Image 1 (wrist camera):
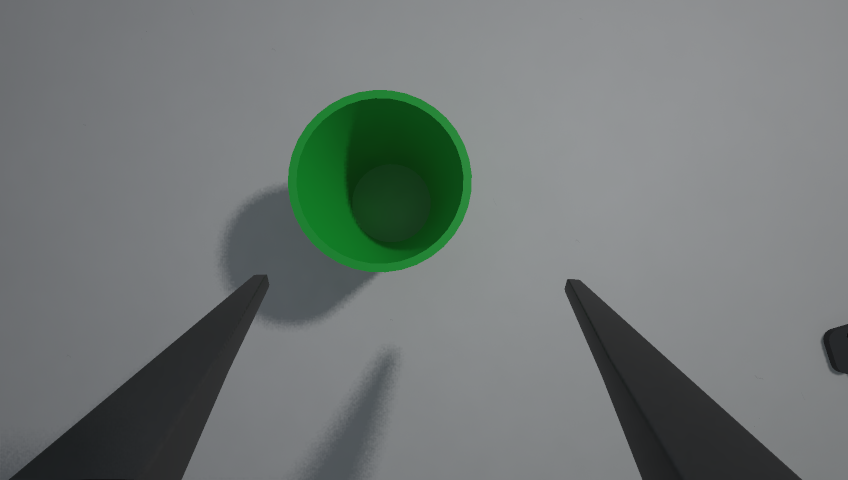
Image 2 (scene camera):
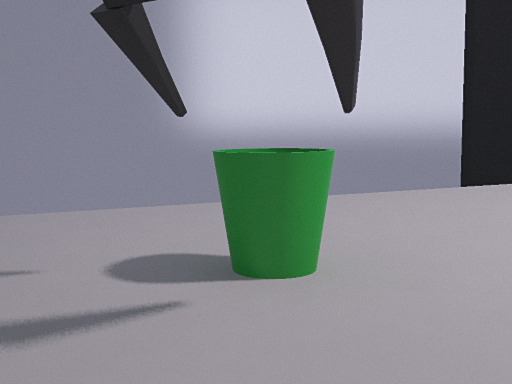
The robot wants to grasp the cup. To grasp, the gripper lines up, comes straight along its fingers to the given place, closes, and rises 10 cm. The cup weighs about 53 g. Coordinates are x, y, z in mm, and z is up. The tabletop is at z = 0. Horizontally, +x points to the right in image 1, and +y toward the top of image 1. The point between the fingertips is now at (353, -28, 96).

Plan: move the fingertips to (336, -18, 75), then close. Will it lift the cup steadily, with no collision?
No.
